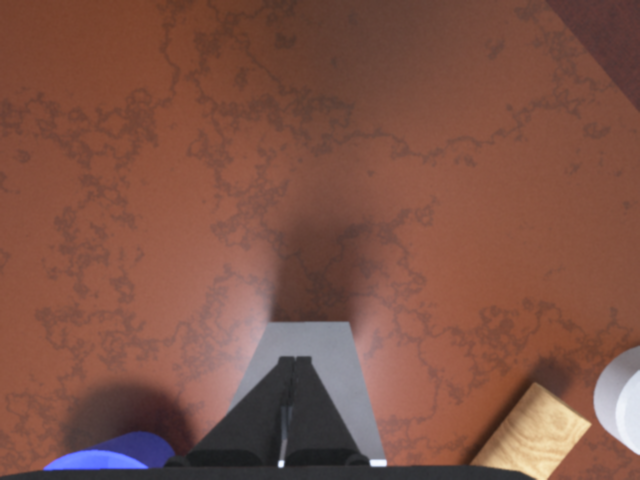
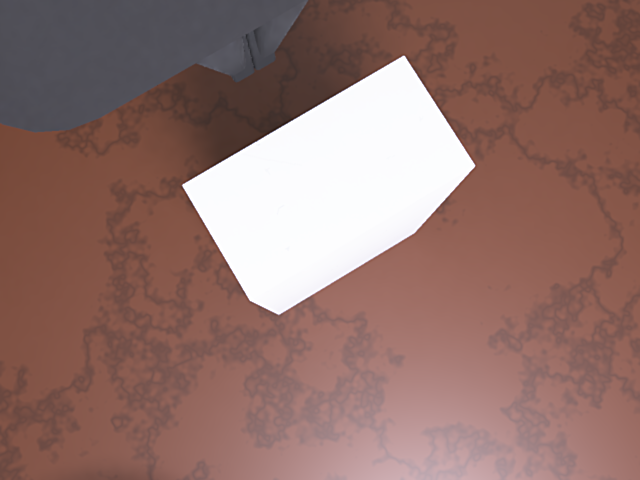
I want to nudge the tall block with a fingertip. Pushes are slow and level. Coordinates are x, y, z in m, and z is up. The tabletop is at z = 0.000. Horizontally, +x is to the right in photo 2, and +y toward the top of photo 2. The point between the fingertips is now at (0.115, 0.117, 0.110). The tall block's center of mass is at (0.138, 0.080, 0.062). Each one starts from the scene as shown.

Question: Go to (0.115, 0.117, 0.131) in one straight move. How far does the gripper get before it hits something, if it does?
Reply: All the way

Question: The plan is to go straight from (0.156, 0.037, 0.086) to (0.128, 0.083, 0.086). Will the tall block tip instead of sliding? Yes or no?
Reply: Yes
